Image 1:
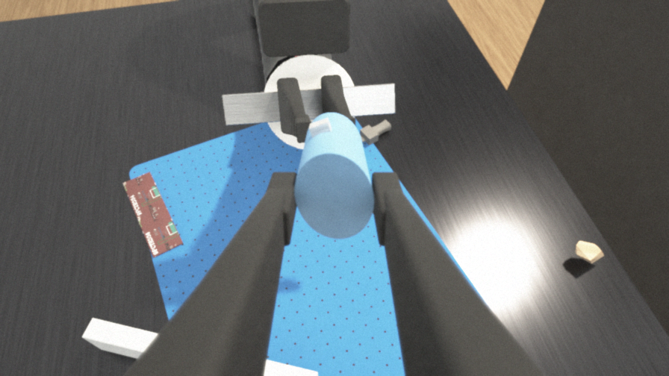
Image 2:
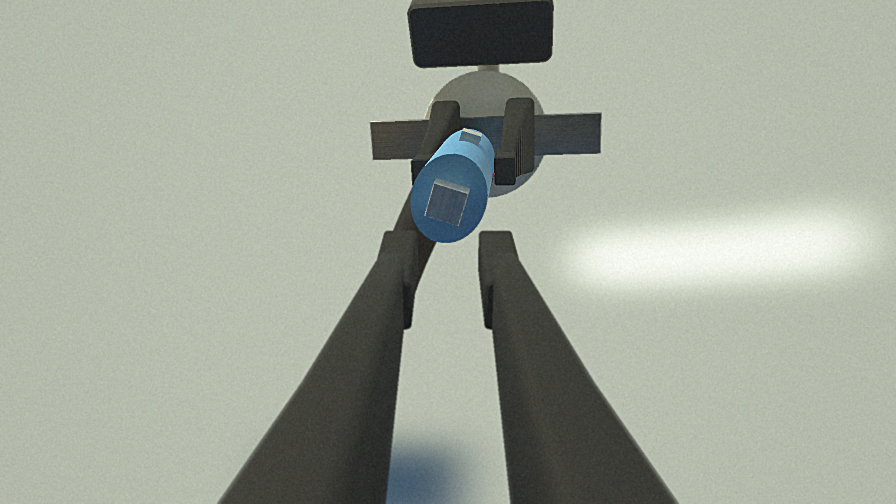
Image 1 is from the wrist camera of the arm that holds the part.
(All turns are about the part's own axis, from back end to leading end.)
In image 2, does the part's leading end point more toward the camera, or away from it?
toward

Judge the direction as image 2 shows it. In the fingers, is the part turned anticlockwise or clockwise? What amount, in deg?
19 degrees clockwise
